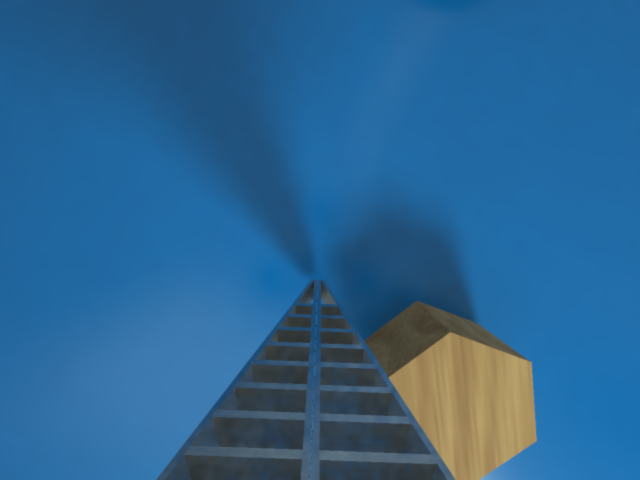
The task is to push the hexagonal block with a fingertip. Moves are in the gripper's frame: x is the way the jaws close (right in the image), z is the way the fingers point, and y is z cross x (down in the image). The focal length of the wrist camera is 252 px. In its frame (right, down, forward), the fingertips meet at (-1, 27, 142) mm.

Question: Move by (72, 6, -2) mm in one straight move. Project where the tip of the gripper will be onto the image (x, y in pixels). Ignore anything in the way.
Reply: (443, 303)

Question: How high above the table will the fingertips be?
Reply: 8 mm

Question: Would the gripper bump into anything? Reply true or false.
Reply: true
